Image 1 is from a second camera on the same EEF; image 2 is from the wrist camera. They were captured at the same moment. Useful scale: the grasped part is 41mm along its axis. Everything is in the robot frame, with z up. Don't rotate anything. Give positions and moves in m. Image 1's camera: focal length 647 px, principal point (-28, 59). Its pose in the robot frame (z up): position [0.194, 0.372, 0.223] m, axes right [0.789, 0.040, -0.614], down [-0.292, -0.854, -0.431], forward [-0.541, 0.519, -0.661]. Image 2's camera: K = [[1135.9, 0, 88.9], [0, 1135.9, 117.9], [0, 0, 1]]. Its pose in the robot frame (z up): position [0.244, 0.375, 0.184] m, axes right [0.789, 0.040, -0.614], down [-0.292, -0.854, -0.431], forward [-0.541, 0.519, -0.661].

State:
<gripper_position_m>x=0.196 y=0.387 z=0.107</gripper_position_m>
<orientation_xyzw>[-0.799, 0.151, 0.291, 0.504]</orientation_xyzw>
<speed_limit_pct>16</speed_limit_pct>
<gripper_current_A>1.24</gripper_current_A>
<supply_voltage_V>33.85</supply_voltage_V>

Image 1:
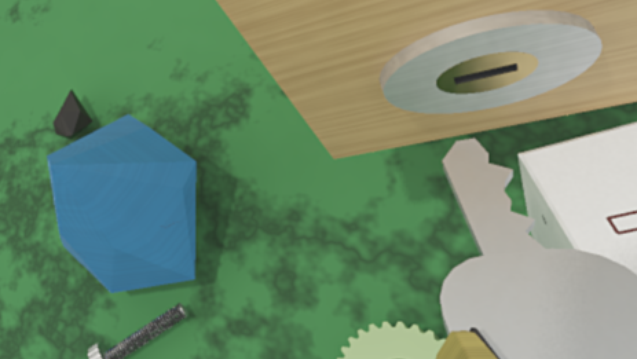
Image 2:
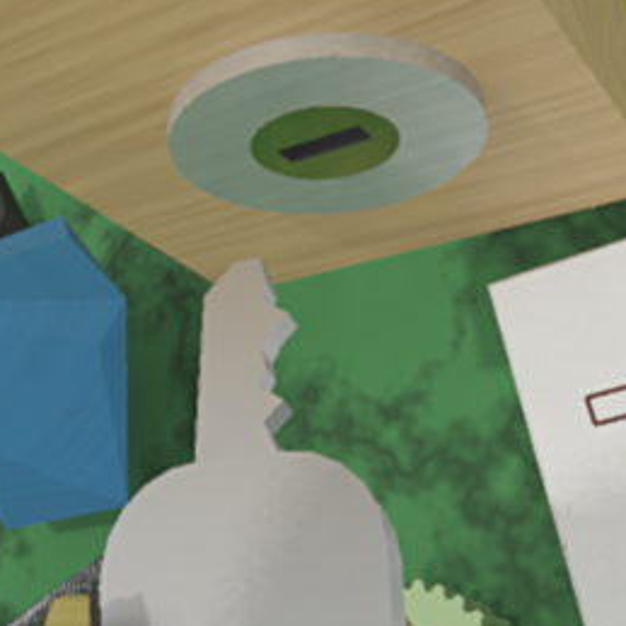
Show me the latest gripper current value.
1.24 A
